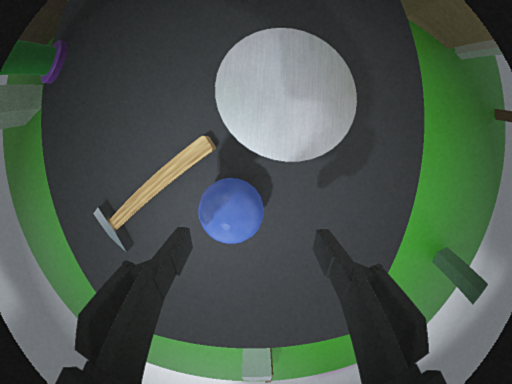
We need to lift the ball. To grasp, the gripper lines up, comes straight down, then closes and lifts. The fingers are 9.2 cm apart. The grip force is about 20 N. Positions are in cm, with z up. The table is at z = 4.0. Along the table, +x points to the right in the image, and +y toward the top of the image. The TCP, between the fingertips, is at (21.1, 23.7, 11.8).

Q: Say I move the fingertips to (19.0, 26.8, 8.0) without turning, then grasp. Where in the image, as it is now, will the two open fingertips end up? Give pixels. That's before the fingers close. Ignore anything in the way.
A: (178, 183) and (281, 185)

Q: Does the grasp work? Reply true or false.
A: false

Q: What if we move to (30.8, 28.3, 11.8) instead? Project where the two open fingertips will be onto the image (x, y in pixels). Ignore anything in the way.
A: (329, 176) and (415, 182)

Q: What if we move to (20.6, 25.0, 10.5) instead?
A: (188, 214) and (305, 216)

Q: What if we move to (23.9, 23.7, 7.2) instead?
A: (234, 212) and (326, 212)

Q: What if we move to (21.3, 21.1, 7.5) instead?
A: (209, 235) and (299, 236)

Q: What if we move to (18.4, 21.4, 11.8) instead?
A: (167, 257) and (276, 264)

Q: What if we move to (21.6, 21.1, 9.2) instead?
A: (209, 245) and (306, 246)

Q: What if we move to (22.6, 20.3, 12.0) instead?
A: (215, 273) and (324, 271)

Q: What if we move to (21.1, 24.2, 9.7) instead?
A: (198, 218) and (307, 220)
